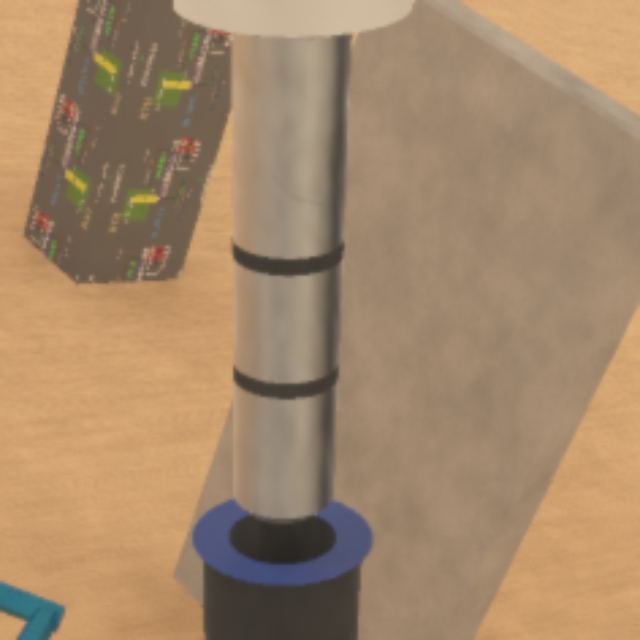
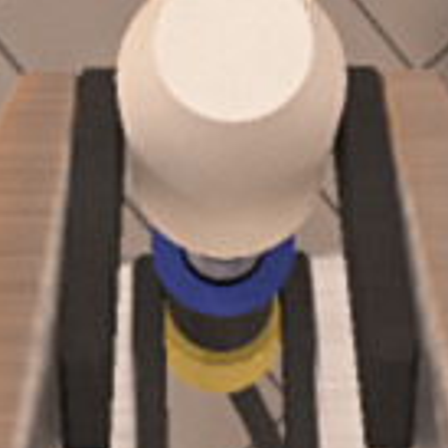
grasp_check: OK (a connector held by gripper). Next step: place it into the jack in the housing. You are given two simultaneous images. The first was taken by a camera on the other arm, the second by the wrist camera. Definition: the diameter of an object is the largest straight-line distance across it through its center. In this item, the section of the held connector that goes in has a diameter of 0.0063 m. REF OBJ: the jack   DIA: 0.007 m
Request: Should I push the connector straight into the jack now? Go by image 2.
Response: Yes. It's lined up and straight, so slide it straight in.
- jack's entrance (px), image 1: (282, 536)
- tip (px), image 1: (283, 506)
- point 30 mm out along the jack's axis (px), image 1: (291, 48)
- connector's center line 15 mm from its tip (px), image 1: (287, 279)
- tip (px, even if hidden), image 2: (223, 241)
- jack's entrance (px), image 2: (223, 243)
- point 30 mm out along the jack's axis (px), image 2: (226, 167)
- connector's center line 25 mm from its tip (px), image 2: (226, 178)
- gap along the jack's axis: 2.3 mm
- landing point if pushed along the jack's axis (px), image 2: (223, 246)
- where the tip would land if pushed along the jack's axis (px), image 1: (282, 538)
